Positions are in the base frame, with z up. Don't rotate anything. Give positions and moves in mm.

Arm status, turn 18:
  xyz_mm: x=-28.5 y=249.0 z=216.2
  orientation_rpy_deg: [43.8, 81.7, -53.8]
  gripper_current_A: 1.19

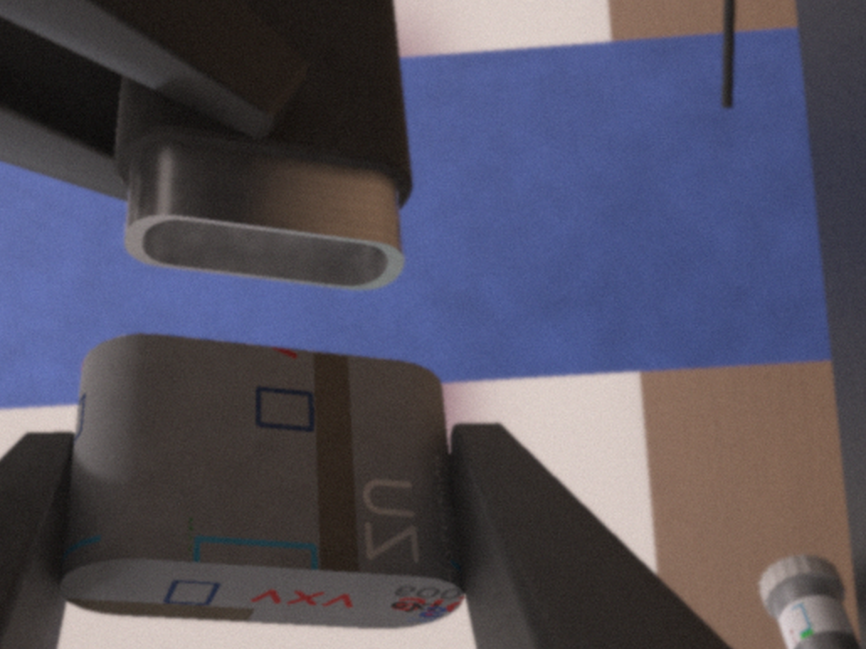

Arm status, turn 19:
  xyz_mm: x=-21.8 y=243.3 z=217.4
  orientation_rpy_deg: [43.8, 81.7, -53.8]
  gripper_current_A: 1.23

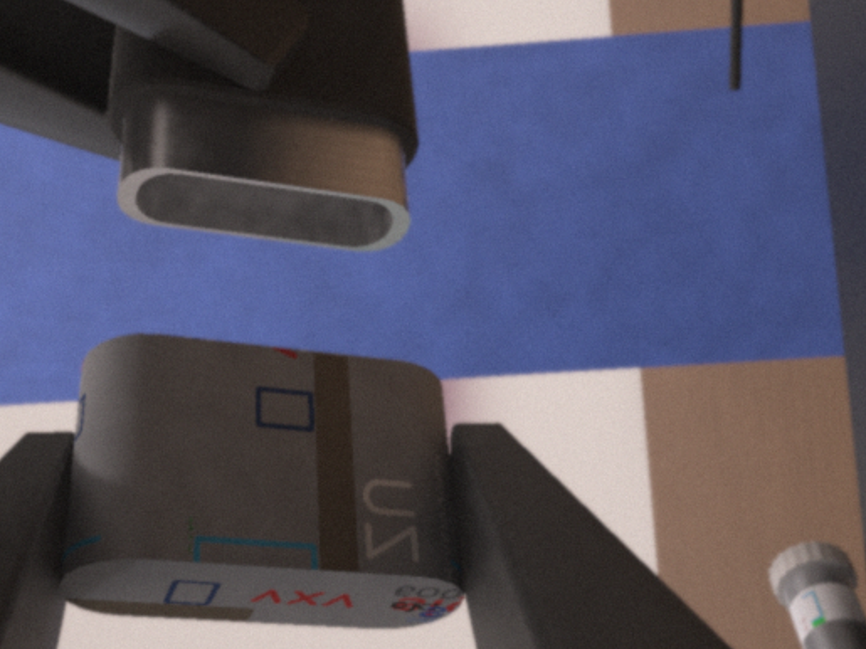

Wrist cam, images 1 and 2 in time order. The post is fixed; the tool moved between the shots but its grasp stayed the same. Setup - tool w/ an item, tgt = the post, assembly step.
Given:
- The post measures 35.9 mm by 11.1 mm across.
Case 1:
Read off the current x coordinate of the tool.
-21.8 mm
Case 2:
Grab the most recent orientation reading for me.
[43.8, 81.7, -53.8]
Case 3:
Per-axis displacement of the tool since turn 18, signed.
x=6.7 y=-5.7 z=1.2
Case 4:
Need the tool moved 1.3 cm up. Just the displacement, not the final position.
x=0.0 y=0.0 z=13.0
